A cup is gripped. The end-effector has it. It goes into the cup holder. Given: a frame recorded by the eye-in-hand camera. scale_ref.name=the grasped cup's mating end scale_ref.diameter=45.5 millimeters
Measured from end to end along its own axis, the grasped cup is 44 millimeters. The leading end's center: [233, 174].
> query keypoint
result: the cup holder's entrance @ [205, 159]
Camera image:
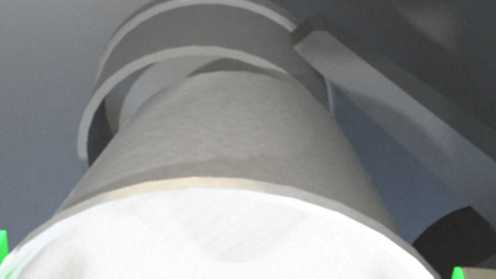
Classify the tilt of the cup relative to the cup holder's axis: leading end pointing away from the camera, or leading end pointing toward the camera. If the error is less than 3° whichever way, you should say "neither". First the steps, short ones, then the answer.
Leading end at [233, 174]
20 mm back along its center line: [228, 252]
If it were straight, that would be at [227, 252]
The difference has a component of 0.0 px away from the camera
At about 4.56 px/mm, that's 0.0 / 4.56 = 0.0 mm
Its back end leans asin(0.0 / 20) = 0° that way
Answer: neither
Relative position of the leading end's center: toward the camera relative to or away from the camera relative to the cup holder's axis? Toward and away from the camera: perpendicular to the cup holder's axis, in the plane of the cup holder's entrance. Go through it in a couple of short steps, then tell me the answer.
Leading end at [233, 174], cup holder at [205, 159]
Gap along the axis ≈ 6.8 mm
Pushed straight in, it lands at [234, 152]
Its miss has a component of 10.6 px toward the camera
Scale that way ≈ 4.05 px/mm
Offset = 10.6 / 4.05 = 2.6 mm
Answer: Toward
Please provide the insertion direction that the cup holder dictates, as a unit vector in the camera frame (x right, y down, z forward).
[0.05, -0.43, 0.90]
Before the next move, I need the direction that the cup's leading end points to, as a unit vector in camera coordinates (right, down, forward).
[0.05, -0.43, 0.90]
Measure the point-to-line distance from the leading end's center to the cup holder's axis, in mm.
6.2 mm
